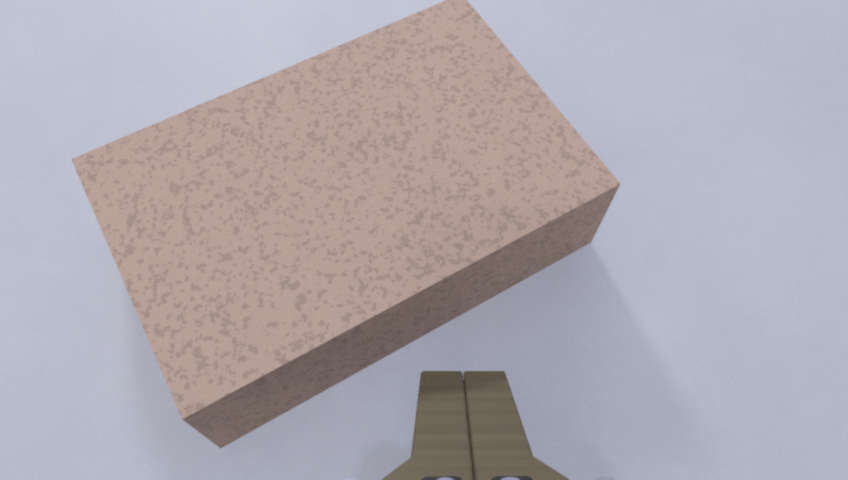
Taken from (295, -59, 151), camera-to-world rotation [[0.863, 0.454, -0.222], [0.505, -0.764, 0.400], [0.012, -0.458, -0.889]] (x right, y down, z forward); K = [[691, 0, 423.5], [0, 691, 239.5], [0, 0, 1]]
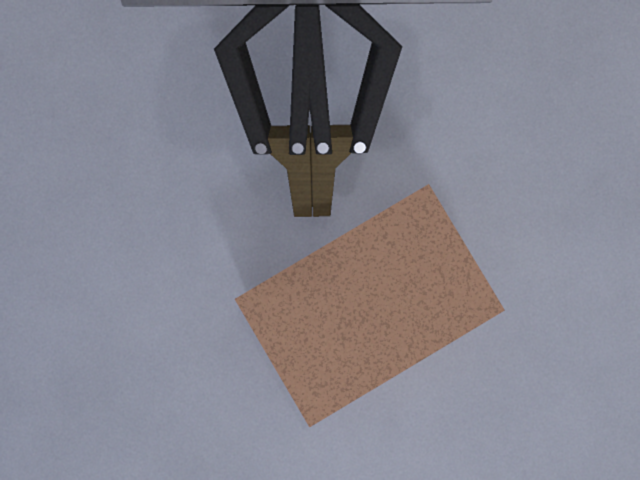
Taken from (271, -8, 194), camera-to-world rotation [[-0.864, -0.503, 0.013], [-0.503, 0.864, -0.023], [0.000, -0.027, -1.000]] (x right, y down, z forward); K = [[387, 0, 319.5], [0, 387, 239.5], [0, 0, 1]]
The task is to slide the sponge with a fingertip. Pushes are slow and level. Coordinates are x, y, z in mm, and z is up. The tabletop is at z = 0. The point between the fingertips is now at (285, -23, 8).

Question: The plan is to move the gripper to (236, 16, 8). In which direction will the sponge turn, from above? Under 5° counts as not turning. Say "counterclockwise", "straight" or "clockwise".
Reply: counterclockwise

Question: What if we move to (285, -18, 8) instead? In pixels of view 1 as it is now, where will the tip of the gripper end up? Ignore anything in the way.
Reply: (474, 379)
